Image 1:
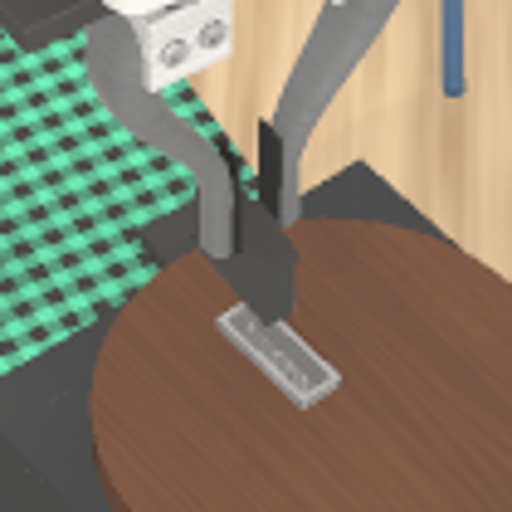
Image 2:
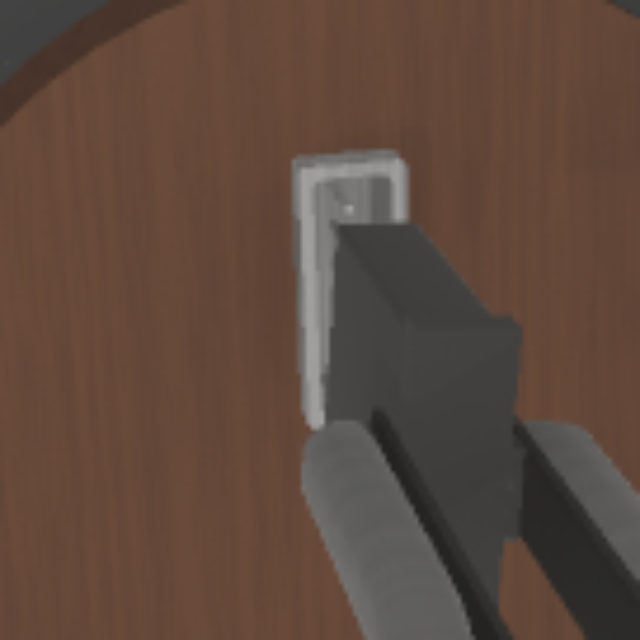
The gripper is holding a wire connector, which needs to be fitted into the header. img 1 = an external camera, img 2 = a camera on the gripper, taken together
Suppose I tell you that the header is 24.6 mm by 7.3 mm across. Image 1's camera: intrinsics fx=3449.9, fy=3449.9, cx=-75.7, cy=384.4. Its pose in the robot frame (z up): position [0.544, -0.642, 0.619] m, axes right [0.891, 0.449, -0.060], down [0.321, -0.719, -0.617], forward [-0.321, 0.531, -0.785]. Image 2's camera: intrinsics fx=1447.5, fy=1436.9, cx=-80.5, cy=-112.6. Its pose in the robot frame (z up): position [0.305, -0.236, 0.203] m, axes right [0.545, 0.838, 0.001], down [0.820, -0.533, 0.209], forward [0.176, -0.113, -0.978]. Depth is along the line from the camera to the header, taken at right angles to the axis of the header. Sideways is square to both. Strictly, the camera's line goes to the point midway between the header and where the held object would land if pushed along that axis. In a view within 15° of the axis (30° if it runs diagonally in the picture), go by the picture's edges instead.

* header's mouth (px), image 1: (278, 347)
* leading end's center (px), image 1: (246, 282)
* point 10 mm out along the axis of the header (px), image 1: (279, 316)
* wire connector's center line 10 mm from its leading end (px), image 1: (247, 249)
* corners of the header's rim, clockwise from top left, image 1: (225, 319), (254, 301), (332, 376), (303, 394)
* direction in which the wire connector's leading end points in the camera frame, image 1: [0.06, 0.63, 0.77]
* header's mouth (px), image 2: (356, 297)
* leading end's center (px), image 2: (368, 358)
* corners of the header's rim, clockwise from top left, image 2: (312, 180), (391, 173), (398, 410), (322, 416)
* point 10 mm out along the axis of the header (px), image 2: (390, 352)
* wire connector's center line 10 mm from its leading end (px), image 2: (411, 427)
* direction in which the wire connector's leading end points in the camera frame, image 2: [-0.01, -0.20, 0.98]
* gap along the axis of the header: 19 mm
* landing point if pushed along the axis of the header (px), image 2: (307, 252)
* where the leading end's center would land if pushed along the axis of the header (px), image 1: (245, 343)

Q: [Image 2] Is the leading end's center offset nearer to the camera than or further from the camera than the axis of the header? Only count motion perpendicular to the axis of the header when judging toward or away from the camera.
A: nearer

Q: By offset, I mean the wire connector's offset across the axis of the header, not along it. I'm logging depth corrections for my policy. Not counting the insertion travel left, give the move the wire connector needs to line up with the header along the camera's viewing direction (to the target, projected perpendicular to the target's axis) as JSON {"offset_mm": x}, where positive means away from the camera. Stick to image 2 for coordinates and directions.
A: {"offset_mm": 7}

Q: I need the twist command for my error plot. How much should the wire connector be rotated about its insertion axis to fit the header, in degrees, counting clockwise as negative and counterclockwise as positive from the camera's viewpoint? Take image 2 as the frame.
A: 5°

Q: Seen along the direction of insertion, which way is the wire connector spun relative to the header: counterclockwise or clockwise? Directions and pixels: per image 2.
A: It's spun clockwise.
